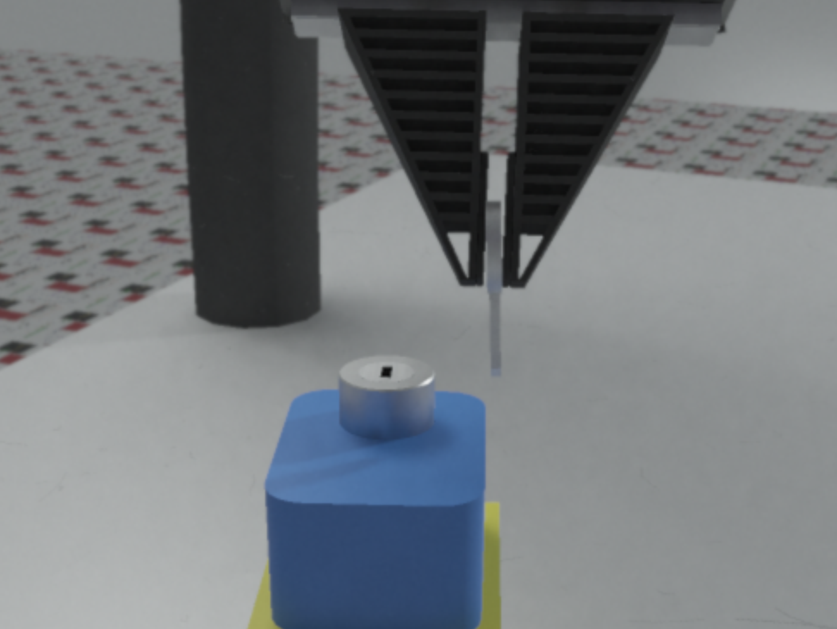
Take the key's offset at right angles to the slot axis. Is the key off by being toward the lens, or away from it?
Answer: Toward the lens, 5.8 mm.
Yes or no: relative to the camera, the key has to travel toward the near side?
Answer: No
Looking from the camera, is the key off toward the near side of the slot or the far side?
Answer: Near side
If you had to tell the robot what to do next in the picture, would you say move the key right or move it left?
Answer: I'd say move it left.
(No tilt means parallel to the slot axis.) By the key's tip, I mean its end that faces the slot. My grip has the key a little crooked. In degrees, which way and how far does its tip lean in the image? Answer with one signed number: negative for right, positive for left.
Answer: -2°
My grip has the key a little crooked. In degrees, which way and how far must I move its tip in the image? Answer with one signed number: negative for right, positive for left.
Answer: 2°
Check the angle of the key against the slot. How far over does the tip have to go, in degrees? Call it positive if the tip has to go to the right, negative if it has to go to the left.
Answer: -2°
